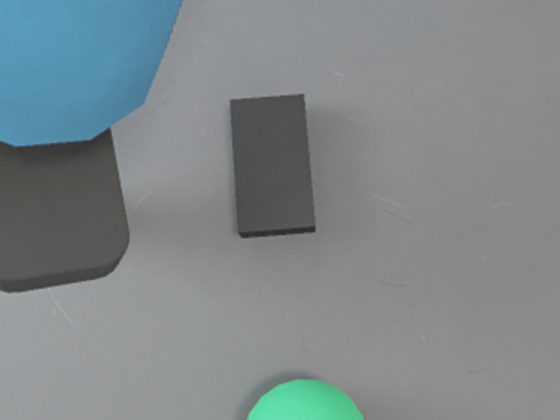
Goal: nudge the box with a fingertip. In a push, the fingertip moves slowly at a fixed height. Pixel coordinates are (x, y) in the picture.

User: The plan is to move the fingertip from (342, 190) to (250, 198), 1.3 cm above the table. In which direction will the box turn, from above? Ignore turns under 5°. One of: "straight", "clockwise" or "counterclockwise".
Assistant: clockwise
